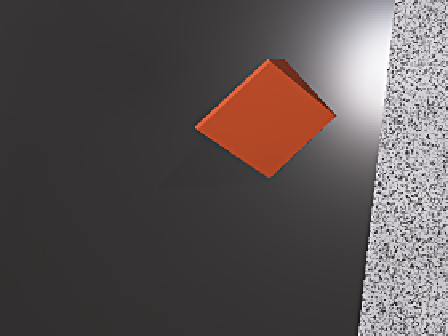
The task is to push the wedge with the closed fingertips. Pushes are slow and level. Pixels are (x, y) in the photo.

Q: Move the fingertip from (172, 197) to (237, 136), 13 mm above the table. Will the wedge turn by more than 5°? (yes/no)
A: no
